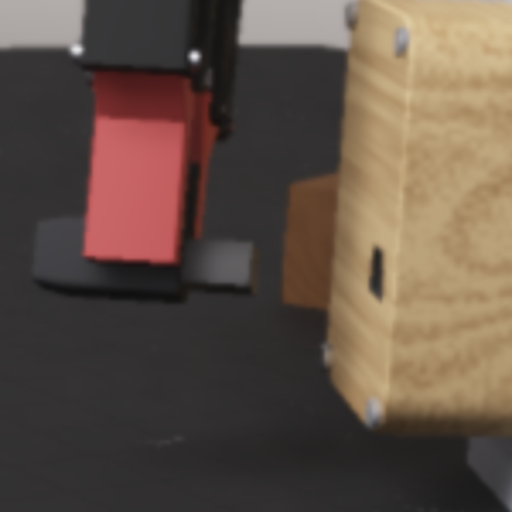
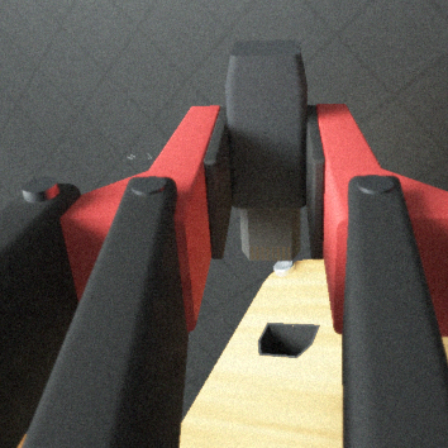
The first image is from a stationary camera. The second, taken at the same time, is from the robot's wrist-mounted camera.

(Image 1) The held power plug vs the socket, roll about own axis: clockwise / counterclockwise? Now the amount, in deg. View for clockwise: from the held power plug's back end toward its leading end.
20 deg counterclockwise

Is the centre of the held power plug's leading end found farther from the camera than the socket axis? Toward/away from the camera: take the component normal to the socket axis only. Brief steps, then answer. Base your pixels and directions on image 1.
Image 1: leading end at (254, 268), socket at (377, 272)
Image 2: leading end at (271, 248), socket at (285, 339)
Let g be the gap along the axis, d the offset away from image 1's camera, and s the offset downward in image 1
s ≈ 0.2 mm
In image 1 it looks 26.5 mm out along the axis: 0.98 g + 0.21 d = 26.5
In image 2 it looks 4.2 mm across the axis (right is positive): 0.91 d + 0.41 s = 4.2
Solving: g = 26.1 mm, d = 4.5 mm
Answer: Yes

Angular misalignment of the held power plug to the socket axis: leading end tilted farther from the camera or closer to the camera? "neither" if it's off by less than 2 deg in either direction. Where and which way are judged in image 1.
Closer

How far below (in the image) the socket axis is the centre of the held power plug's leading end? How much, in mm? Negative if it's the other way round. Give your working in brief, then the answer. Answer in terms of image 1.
Leading end at (254, 268), socket at (377, 272)
Gap along the axis ≈ 26.1 mm
Pushed straight in, it lands at (373, 272)
Its miss has a component of 0.8 px down in the image
Scale that way ≈ 4.62 px/mm
Offset = 0.8 / 4.62 = 0.2 mm
Answer: 0.2
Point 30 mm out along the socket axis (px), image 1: (240, 267)
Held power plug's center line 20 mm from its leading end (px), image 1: (162, 262)
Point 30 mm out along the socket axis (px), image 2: (247, 238)
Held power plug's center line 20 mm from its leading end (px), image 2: (269, 171)
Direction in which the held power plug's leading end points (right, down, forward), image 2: [0.04, 0.91, 0.40]
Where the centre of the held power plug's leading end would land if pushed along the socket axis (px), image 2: (303, 337)

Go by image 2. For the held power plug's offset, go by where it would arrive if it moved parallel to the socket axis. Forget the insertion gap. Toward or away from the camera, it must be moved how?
Away from the camera

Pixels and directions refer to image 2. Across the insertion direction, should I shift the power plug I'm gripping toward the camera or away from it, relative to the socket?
I should shift it away from the camera.
